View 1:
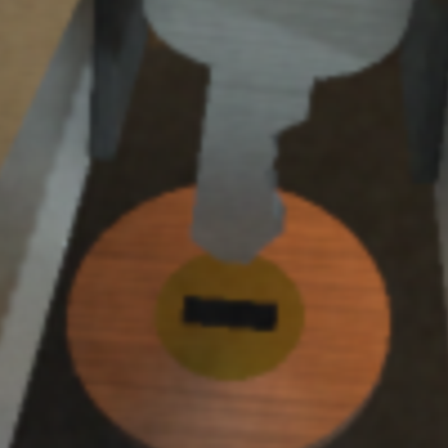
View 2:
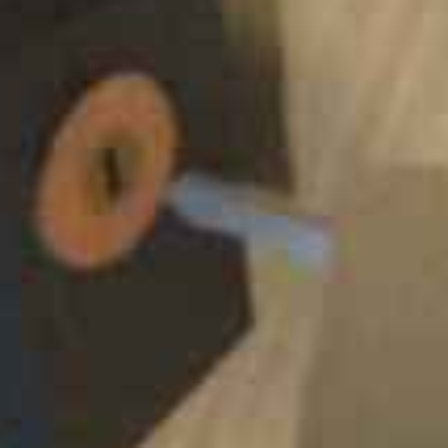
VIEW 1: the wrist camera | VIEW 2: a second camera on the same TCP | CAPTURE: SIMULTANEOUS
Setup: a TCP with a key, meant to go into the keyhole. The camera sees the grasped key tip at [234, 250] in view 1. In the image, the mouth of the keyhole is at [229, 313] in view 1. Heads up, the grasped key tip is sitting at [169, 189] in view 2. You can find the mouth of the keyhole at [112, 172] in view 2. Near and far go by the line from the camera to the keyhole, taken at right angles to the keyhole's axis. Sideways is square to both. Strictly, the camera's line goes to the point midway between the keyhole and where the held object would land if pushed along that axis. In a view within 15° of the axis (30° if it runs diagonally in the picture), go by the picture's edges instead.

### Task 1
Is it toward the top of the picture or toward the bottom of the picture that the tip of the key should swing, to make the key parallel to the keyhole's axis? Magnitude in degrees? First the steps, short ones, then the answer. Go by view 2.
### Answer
Tip at [169, 189]
20 mm back along its center line: [293, 236]
If it were straight, that would be at [293, 229]
The difference has a component of 6.4 px toward the bottom of the picture
At about 7.05 px/mm, that's 6.4 / 7.05 = 0.9 mm
Its back end leans asin(0.9 / 20) = 3° that way, so its tip points toward the top of the picture
Final answer: 3° down
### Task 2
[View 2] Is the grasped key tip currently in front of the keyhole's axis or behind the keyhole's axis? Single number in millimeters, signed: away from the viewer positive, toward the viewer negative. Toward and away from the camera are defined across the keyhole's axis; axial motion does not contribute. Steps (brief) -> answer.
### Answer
View 2: tip at [169, 189], keyhole at [112, 172]
View 1: tip at [234, 250], keyhole at [229, 313]
Let g be the gap along the axis, d the offset away from view 2's camera, and s the offset downward in view 2
s ≈ -0.5 mm
In view 2 it looks 8.4 mm out along the axis: 0.83 g + 0.55 d = 8.4
In view 1 it looks 0.0 mm across the axis (right is positive): 0.72 d + 0.7 s = 0.0
Solving: g = 9.8 mm, d = 0.5 mm
Final answer: 0.5
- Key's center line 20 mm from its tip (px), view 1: [256, 118]
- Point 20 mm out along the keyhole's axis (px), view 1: [238, 190]
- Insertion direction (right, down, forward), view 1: [-0.09, 0.70, 0.71]
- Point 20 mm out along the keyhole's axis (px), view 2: [228, 213]
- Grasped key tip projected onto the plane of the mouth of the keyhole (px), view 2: [115, 170]
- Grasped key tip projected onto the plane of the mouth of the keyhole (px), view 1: [230, 308]
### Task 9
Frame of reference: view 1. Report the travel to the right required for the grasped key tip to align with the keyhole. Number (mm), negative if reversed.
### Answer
0.0
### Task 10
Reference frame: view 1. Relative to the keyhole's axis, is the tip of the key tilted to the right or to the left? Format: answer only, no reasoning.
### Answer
Left
